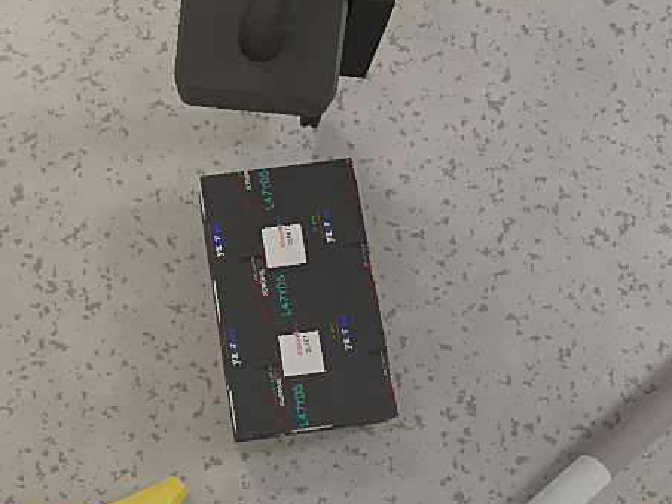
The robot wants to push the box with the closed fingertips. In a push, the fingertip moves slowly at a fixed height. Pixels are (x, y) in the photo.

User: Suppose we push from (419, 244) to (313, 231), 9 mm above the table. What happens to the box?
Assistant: It slides, and turns counterclockwise by about 20° (seen from above).
